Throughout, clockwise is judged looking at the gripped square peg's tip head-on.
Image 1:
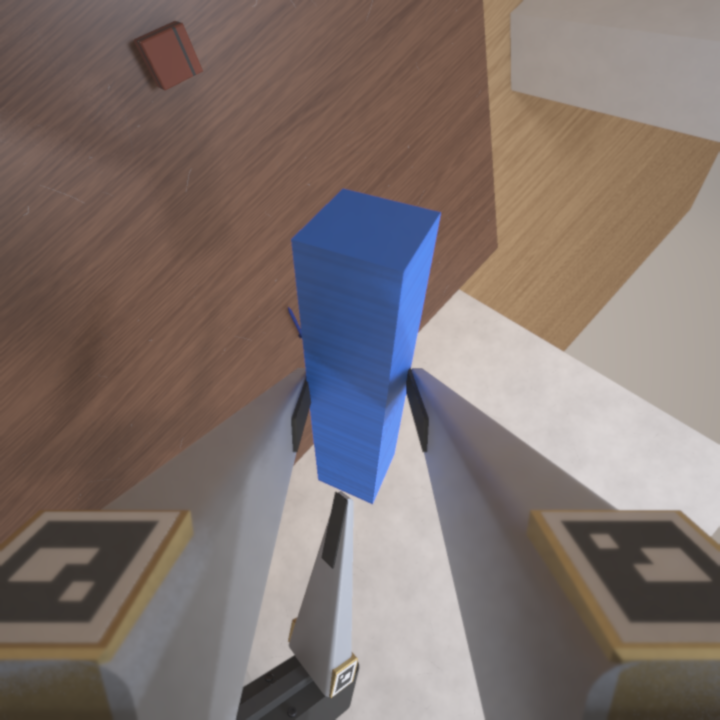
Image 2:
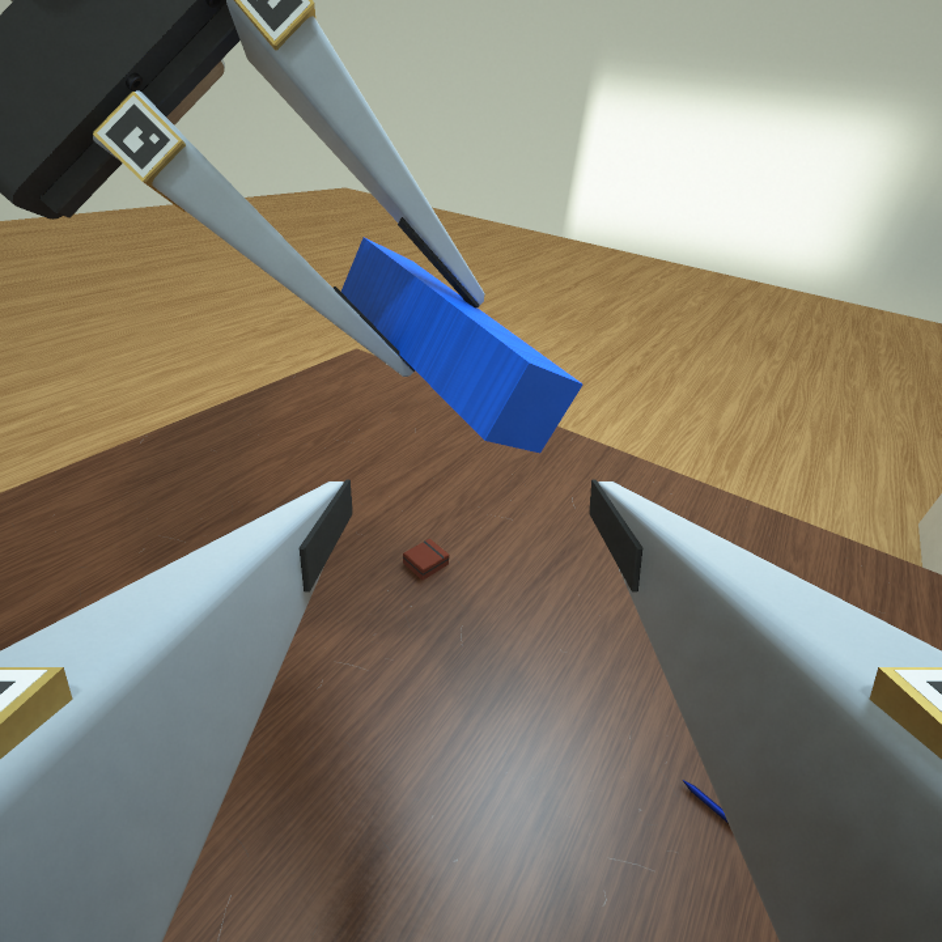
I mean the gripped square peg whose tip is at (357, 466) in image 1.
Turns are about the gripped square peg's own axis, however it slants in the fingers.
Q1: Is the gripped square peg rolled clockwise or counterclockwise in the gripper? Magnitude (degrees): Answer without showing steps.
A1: counterclockwise, 24°
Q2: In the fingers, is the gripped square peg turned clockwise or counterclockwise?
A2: counterclockwise
